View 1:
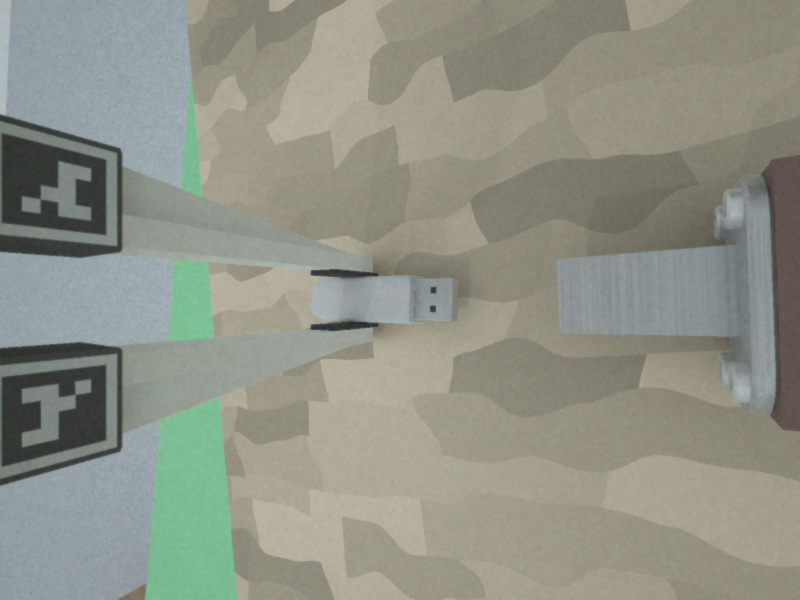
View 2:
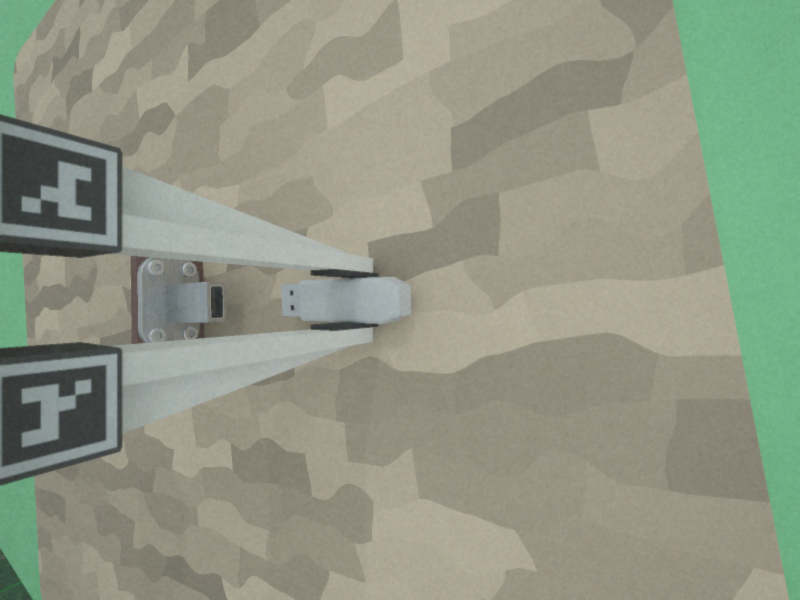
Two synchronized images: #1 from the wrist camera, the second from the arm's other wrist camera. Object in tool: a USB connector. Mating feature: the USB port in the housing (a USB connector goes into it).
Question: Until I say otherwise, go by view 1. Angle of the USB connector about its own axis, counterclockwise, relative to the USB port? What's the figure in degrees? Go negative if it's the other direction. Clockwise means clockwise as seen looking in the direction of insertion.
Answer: 3

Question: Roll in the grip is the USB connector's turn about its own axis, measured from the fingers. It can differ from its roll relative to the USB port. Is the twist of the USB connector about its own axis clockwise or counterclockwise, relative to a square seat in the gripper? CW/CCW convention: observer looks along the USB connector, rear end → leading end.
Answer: counterclockwise

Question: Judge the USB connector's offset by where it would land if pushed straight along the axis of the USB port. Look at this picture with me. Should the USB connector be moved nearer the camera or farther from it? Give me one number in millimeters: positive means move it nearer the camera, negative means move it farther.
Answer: +8.4 mm

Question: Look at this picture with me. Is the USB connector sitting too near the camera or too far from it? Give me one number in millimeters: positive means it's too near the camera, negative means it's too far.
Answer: -8.4 mm

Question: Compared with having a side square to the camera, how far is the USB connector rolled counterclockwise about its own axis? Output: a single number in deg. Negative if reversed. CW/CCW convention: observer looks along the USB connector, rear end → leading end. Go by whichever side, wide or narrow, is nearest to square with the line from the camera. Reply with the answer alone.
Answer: 3

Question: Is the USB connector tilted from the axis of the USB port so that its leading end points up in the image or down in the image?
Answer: down
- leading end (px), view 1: (455, 299)
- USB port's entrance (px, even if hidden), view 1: (562, 296)
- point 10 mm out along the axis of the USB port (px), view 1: (516, 297)
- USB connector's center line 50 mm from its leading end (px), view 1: (323, 299)
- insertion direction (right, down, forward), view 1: [0.83, -0.03, -0.55]
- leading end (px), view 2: (286, 300)
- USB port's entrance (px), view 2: (216, 302)
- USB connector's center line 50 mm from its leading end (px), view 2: (398, 300)
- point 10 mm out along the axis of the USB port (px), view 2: (232, 301)
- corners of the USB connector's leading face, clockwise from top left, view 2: (280, 284), (290, 283), (291, 315), (282, 316)
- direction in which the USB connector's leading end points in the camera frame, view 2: [-0.84, 0.00, 0.54]
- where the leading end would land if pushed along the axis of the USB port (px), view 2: (235, 302)
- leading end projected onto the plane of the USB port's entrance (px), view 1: (569, 296)
